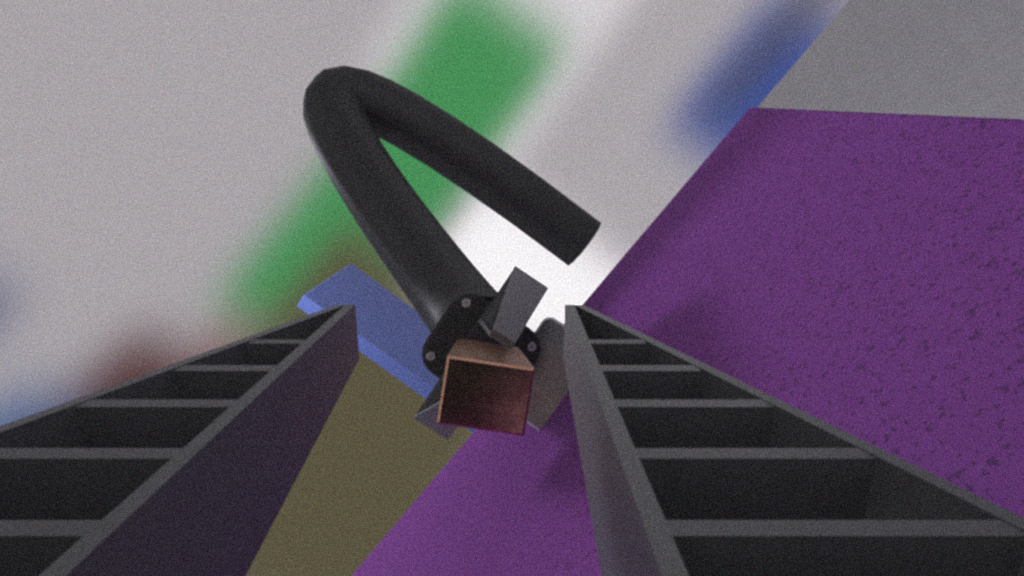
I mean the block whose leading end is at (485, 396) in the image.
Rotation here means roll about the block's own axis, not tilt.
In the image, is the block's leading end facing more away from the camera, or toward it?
Toward

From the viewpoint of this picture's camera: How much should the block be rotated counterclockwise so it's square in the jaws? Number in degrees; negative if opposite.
-25
